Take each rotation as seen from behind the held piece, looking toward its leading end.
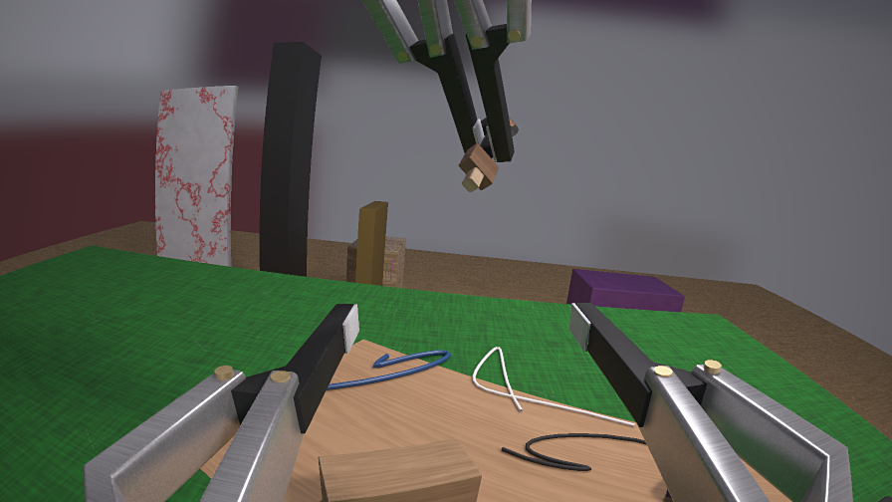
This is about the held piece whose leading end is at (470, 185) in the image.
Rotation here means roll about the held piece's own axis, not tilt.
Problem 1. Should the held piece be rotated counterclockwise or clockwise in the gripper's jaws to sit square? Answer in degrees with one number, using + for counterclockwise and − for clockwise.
28.3
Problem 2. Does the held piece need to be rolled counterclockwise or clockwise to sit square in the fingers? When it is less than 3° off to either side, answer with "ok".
counterclockwise
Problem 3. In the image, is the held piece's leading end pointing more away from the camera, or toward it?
toward
